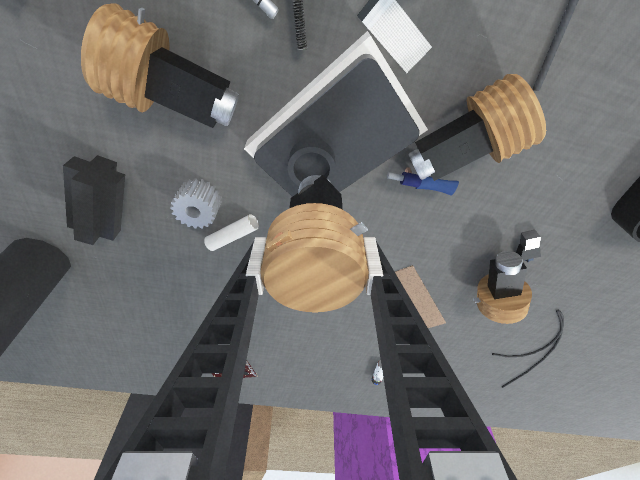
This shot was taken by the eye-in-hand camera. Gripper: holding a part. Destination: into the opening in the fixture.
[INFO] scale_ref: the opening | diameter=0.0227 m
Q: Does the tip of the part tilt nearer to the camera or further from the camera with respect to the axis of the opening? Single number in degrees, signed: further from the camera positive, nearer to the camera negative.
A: 0

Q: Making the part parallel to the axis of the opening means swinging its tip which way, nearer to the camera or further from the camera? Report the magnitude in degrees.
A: 0°

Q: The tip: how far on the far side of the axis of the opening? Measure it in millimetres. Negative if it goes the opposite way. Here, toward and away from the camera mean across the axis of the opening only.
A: +1.0

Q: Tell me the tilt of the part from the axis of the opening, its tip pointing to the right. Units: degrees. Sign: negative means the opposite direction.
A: 0

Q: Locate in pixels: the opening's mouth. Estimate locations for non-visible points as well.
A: [311, 169]

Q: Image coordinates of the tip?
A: [316, 189]

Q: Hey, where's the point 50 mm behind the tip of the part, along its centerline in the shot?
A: [315, 249]

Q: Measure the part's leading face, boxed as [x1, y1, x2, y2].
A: [299, 175, 332, 202]

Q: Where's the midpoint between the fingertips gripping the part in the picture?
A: [315, 247]

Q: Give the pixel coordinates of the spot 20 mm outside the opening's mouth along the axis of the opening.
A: [311, 187]

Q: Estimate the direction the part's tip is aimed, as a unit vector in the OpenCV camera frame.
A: [0.00, -0.67, 0.74]

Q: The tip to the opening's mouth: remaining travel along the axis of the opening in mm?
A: 20.7 mm

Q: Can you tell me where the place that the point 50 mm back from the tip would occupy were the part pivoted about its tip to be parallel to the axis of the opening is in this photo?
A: [315, 249]

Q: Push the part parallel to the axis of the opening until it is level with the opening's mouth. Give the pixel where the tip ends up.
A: [316, 171]

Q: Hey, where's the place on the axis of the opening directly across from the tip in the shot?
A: [311, 187]
